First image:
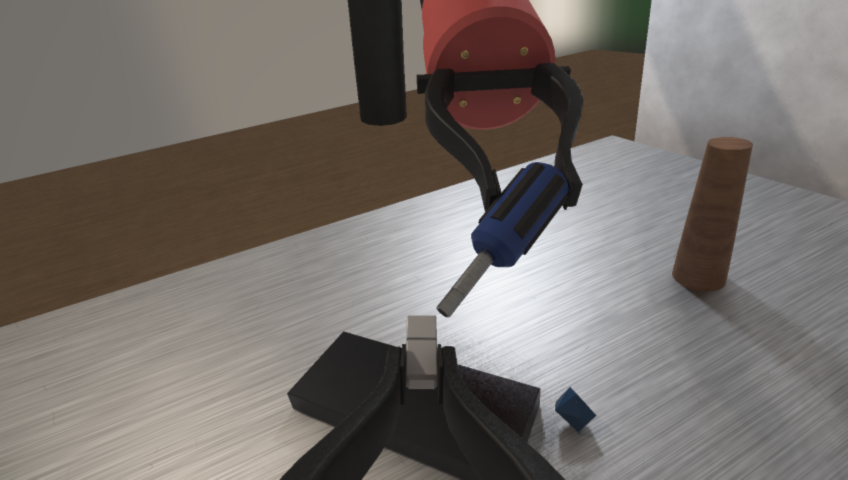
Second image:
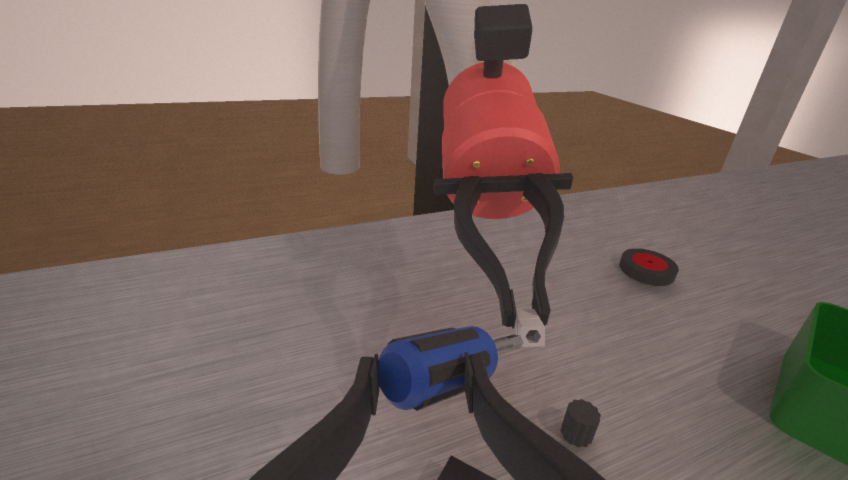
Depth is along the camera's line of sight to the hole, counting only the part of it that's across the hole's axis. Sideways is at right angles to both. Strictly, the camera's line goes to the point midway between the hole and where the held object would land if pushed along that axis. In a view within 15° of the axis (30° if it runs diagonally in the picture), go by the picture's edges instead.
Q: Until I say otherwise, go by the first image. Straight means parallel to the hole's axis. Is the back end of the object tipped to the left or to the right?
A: right

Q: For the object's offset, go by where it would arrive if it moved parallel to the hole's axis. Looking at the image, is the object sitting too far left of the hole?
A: No

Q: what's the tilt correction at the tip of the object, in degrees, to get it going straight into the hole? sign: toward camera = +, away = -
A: +14°
